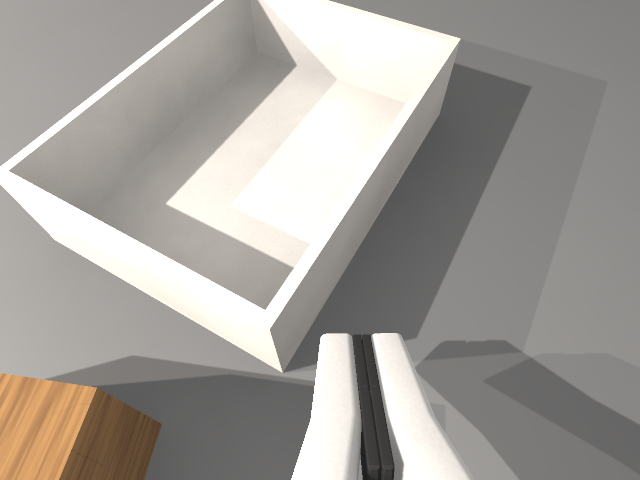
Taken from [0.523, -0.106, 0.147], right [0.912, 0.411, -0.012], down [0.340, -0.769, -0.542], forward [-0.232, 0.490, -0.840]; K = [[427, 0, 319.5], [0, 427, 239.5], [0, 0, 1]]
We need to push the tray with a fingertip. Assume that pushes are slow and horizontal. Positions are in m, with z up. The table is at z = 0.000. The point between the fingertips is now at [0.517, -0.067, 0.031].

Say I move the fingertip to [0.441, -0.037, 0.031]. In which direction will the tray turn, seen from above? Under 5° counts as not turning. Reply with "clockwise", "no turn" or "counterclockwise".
clockwise

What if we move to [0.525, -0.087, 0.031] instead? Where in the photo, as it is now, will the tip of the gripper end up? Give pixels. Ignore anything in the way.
[364, 435]

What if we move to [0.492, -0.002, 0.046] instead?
[365, 131]

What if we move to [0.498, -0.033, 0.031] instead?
[346, 233]

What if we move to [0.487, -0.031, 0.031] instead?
[317, 217]

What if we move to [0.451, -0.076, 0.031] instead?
[146, 291]
